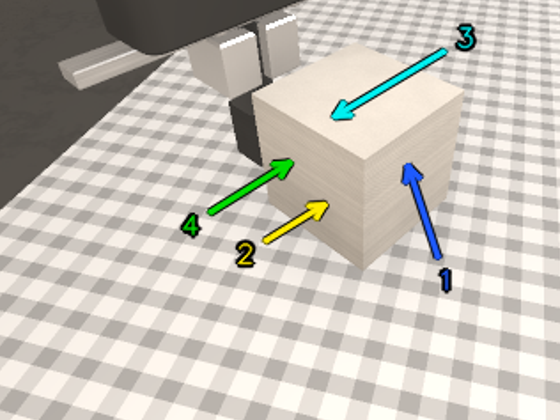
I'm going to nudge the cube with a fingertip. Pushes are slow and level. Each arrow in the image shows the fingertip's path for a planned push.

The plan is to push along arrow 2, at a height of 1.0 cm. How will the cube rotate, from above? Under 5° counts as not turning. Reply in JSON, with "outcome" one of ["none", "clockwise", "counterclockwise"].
{"outcome": "none"}
